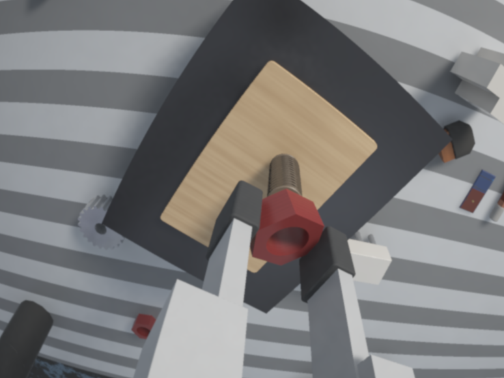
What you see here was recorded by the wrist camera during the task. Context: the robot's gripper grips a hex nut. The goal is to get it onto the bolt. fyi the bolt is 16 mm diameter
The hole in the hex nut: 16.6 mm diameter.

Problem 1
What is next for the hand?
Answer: Tilt the hex nut's tail end 14° left and 15° to the near side, pivoting on its leading end. Move the hex nut 2.3 mm right and 1.1 mm to the far side. Then push it straight on.
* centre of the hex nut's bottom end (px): [279, 216]
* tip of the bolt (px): [284, 202]
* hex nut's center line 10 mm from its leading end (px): [285, 234]
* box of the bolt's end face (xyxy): [267, 187, 301, 216]
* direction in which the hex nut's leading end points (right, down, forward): [-0.25, -0.75, 0.61]
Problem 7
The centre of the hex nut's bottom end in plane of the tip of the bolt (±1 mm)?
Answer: no
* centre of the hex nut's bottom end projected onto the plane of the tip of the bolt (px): [279, 199]
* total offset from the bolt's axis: 2.6 mm
